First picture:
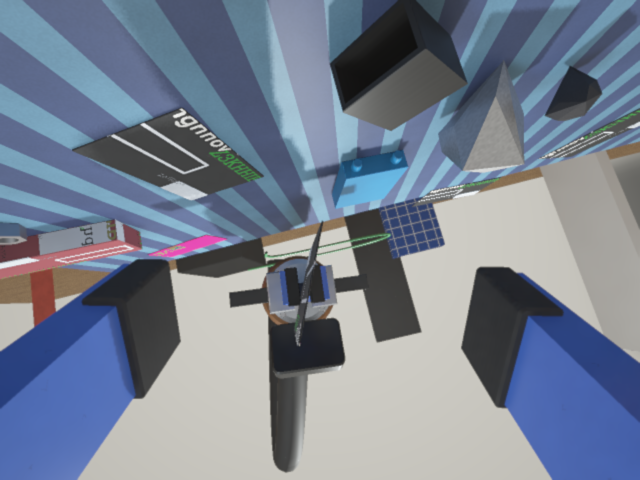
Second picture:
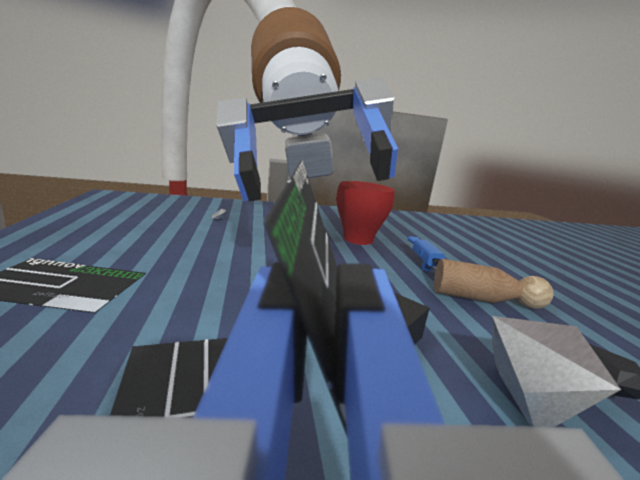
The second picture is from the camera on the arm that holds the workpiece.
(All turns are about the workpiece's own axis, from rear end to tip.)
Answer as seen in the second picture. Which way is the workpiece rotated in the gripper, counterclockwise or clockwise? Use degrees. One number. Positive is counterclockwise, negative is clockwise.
19
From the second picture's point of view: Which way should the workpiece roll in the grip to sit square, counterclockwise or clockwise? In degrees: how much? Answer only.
19° clockwise
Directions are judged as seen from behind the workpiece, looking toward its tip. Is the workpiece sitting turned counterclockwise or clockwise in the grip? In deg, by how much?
19° counterclockwise
